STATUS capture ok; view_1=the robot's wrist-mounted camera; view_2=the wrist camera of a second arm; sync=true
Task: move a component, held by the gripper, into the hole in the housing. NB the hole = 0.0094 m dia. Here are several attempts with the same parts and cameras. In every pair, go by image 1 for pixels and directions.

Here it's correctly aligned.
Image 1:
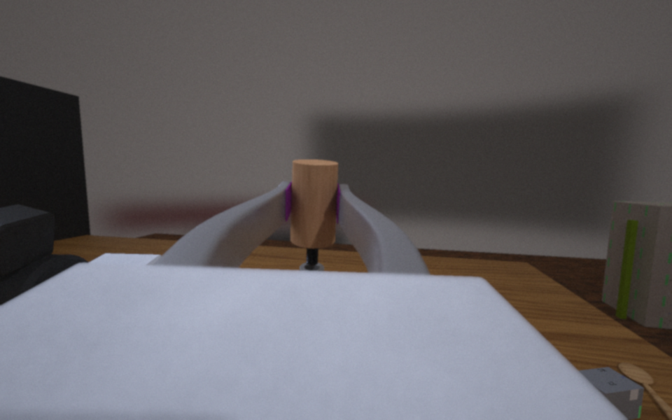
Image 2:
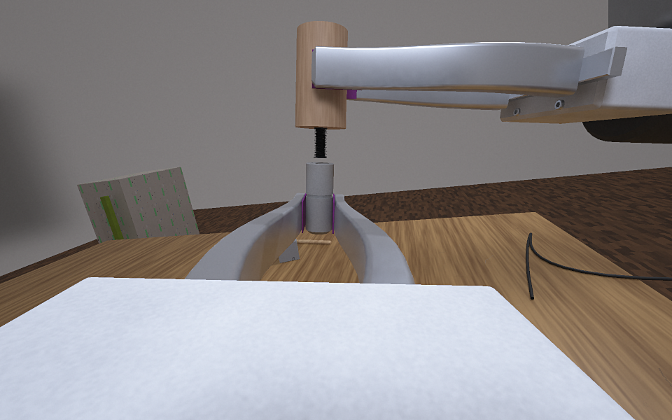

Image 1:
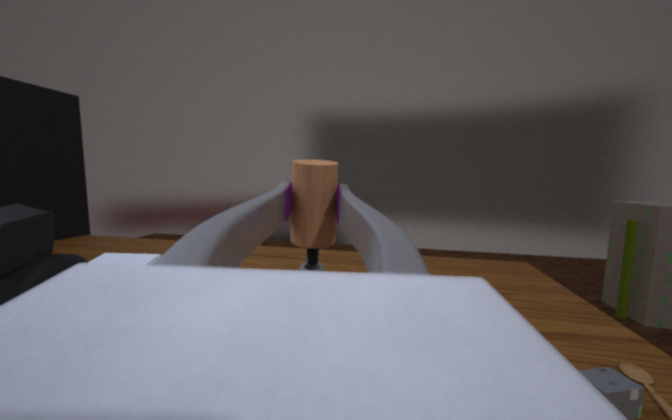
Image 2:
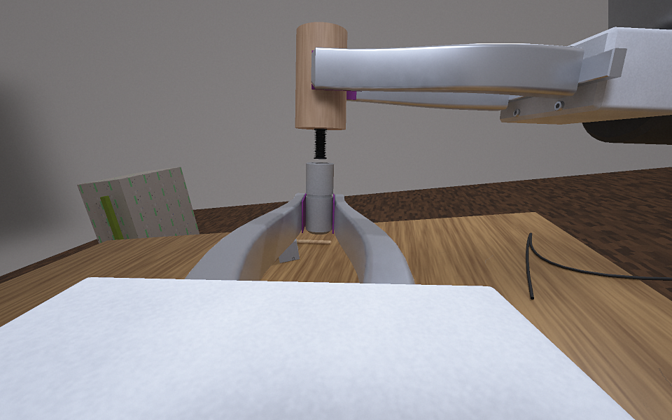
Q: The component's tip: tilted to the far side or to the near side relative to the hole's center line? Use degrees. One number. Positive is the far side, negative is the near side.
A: 0

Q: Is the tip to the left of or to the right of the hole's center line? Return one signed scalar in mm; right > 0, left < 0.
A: 0.0

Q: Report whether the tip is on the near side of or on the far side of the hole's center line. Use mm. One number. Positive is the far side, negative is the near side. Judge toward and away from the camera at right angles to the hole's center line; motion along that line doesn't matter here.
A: 0.0
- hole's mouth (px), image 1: (312, 266)
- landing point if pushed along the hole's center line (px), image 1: (312, 266)

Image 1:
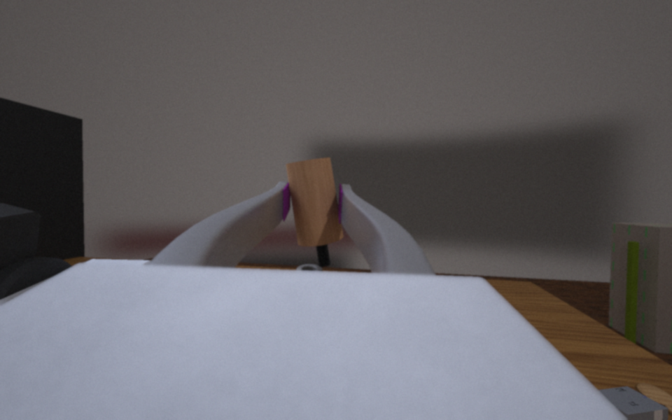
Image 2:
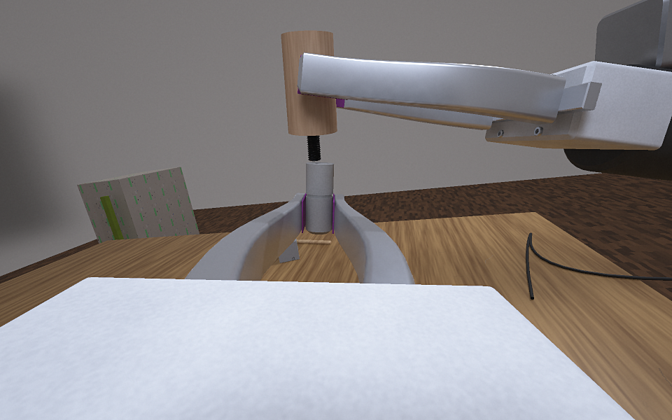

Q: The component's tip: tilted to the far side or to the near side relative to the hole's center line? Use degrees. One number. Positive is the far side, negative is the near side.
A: -4

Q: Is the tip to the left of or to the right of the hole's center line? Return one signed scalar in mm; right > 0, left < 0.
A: 9.4

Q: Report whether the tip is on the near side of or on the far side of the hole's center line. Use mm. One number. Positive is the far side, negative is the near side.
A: 3.3
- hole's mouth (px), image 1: (309, 268)
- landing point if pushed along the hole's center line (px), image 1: (324, 267)
